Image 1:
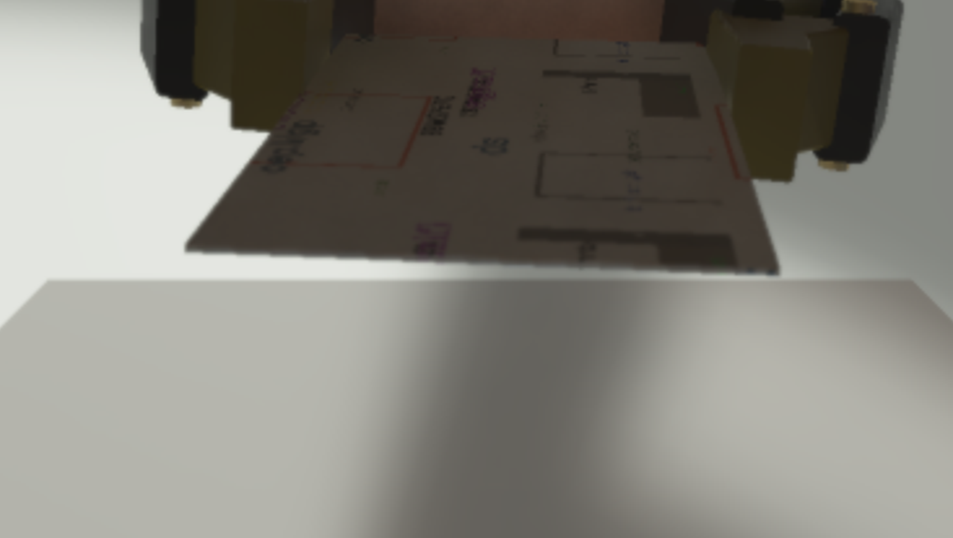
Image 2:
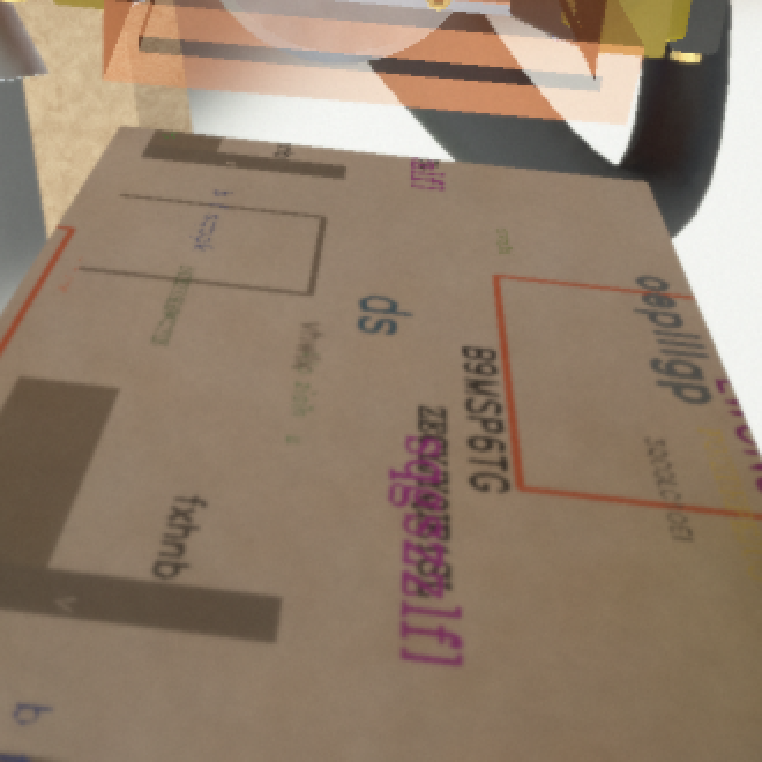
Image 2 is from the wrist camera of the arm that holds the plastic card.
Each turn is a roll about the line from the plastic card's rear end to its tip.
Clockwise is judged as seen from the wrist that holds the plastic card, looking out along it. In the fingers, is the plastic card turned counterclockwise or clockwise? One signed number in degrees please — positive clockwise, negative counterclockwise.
5
